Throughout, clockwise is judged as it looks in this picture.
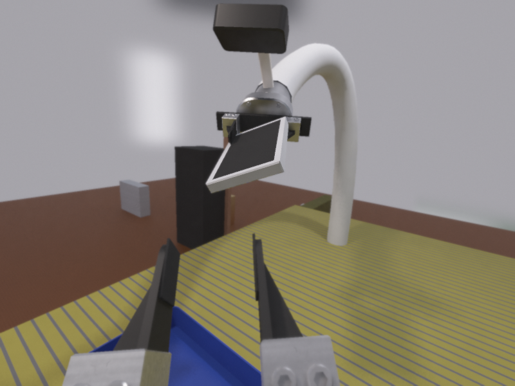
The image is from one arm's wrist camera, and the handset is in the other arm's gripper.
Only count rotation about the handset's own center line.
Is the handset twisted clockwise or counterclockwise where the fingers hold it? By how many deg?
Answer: Counterclockwise, 24°
